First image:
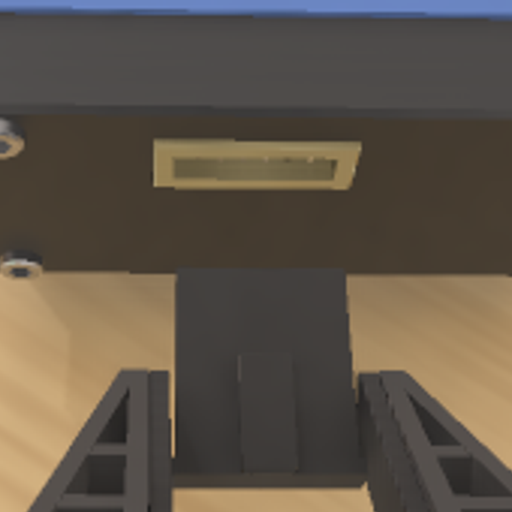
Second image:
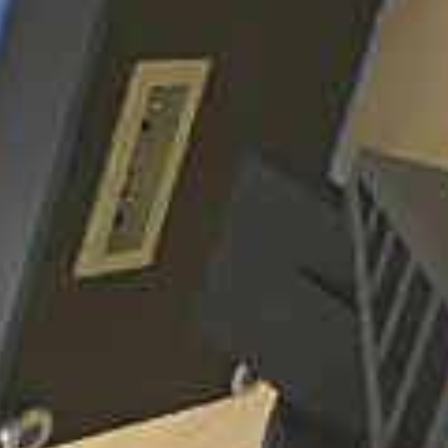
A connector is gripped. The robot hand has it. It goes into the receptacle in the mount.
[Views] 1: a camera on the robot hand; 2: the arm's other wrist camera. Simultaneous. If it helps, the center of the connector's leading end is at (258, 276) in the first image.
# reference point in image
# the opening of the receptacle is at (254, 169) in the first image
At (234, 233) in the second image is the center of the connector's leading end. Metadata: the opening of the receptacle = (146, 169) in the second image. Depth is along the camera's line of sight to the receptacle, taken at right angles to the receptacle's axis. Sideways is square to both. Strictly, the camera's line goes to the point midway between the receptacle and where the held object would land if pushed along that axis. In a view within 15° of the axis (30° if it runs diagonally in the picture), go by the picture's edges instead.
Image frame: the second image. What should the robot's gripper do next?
It's lined up and straight, so guide it straight in.
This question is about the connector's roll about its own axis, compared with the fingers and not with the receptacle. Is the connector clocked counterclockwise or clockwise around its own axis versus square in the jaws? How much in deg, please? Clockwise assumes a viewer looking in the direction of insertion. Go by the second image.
0°
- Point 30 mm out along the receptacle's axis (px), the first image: (263, 389)
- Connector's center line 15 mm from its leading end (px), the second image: (332, 304)
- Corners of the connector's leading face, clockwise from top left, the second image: (244, 148), (278, 145), (225, 314), (190, 322)
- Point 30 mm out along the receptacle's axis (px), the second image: (330, 303)
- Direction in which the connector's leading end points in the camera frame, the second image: [-0.68, -0.34, 0.65]
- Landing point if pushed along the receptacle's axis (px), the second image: (146, 169)
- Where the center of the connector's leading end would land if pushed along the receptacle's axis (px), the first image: (254, 169)
